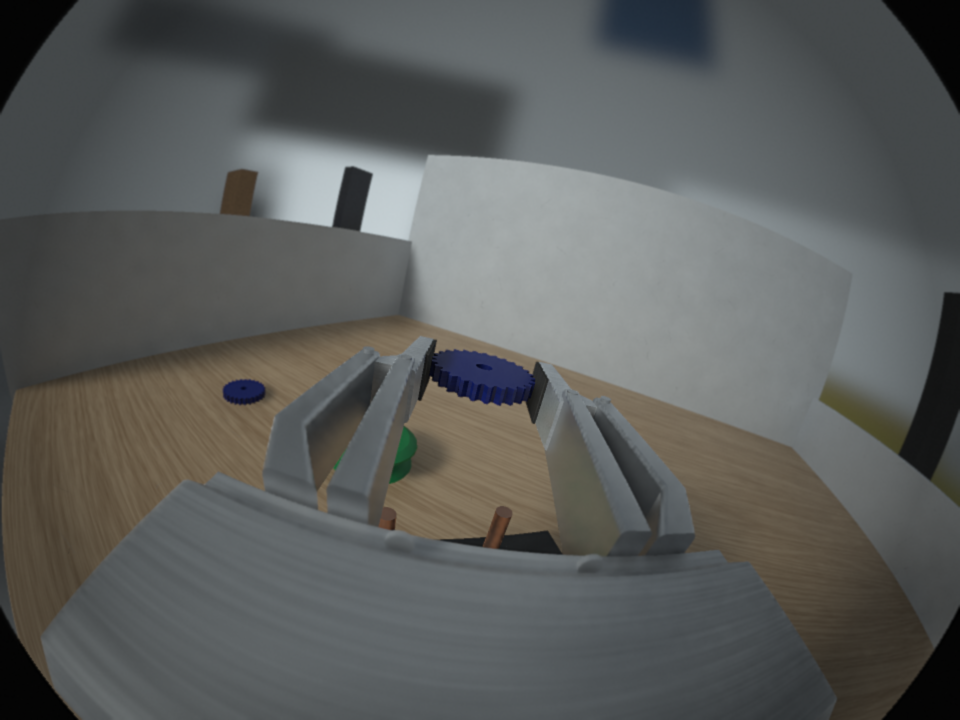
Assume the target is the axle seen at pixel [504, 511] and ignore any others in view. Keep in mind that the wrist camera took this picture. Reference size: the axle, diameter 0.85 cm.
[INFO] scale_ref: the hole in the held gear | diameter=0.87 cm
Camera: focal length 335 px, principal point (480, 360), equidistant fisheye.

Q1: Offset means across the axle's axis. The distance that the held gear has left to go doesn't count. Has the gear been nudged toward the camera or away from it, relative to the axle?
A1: Away from it
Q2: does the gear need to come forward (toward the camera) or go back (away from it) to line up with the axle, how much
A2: forward, 33 mm
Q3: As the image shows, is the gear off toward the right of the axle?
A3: No
